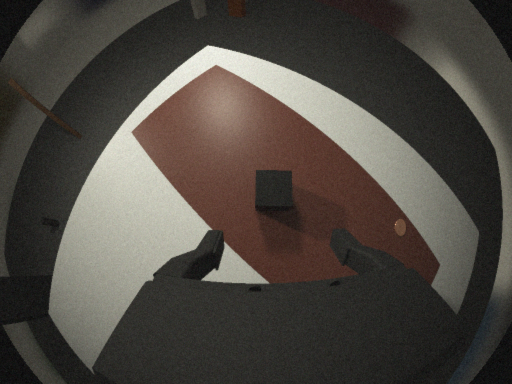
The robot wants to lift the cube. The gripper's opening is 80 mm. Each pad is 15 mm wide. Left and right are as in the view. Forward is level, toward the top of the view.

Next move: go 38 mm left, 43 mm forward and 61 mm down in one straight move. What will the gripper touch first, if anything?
The cube
